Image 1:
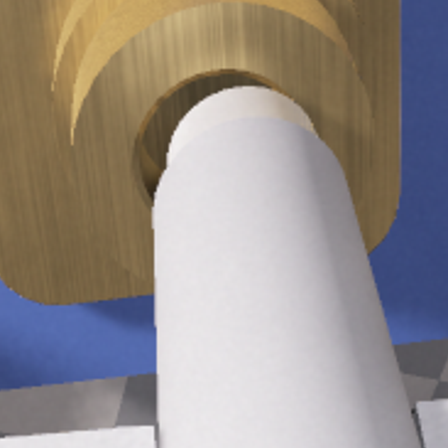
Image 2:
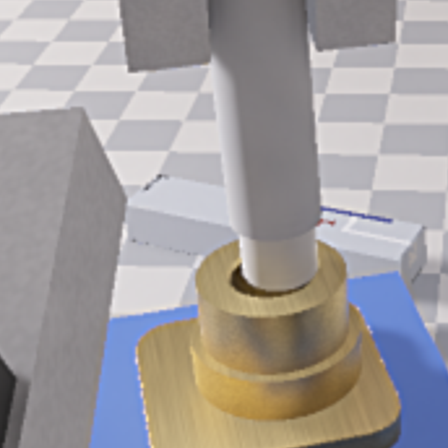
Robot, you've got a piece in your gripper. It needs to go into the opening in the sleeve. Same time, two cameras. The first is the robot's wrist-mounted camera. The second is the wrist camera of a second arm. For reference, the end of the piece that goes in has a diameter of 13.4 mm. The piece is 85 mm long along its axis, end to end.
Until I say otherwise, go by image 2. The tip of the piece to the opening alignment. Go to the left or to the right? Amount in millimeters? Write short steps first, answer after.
Tip at (281, 270), opening at (270, 272)
Gap along the axis ≈ 0.3 mm
Pushed straight in, it lands at (281, 271)
Its miss has a component of 10.6 px to the right
Scale that way ≈ 5.69 px/mm
Offset = 10.6 / 5.69 = 1.9 mm
Answer: 1.9 mm left
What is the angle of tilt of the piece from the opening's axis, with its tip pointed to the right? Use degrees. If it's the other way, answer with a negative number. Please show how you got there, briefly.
Tip at (281, 270)
30 mm back along its center line: (266, 118)
If it were straight, that would be at (269, 117)
The difference has a component of 3.3 px to the left
At about 6.11 px/mm, that's 3.3 / 6.11 = 0.5 mm
Its back end leans asin(0.5 / 30) = 1° that way, so its tip points to the right
Answer: 1
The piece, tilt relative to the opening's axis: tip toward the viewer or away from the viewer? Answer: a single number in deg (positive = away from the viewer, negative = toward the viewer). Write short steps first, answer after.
If it were straight, the piece would be seen about 57° from end-on
It's seen about 56° from end-on
Its back end leans 57 - 56 = 1° toward the viewer, so its tip points away from the viewer
Answer: 1
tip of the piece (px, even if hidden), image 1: (242, 158)
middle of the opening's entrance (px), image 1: (221, 158)
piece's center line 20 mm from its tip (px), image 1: (257, 260)
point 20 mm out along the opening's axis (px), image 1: (238, 256)
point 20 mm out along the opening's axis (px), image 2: (262, 173)
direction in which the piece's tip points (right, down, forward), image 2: [0.05, 0.85, 0.52]
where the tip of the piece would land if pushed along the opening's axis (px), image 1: (242, 157)
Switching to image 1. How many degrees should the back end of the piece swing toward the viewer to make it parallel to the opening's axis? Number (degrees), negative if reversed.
0
